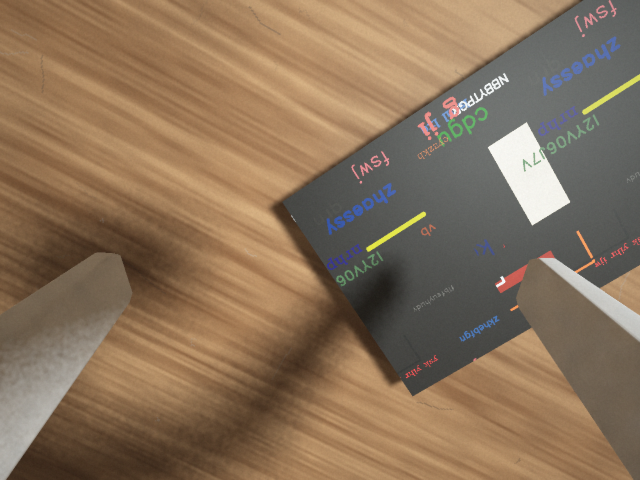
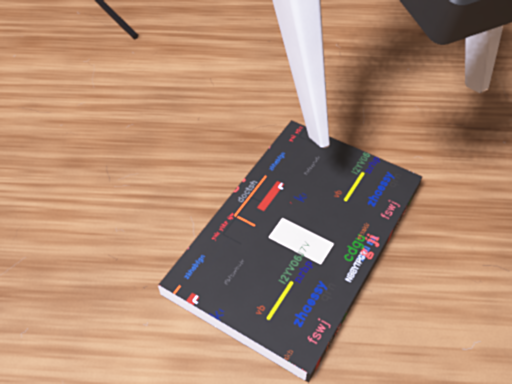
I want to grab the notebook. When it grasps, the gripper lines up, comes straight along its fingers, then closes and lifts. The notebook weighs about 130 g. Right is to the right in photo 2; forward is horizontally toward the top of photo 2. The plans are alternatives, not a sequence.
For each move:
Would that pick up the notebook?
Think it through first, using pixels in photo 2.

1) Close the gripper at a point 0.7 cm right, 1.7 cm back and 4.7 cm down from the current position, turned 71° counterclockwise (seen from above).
Open fingertips: (383, 132) and (424, 260)
Their height above the table: 0.9 cm
Way in: clear.
The fingers overlap it by 0.6 cm from their tips.
They meet a corner or a slope.
That's too steep for friction to hold.
Answer: No.

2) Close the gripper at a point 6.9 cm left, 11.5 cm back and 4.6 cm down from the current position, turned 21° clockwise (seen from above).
Open fingertips: (183, 349) and (378, 339)
Their height above the table: 1.1 cm
Way in: clear.
The fingers overlap it by 0.5 cm from their tips.
They meet a corner or a slope.
That's too steep for friction to hold.
Answer: No.
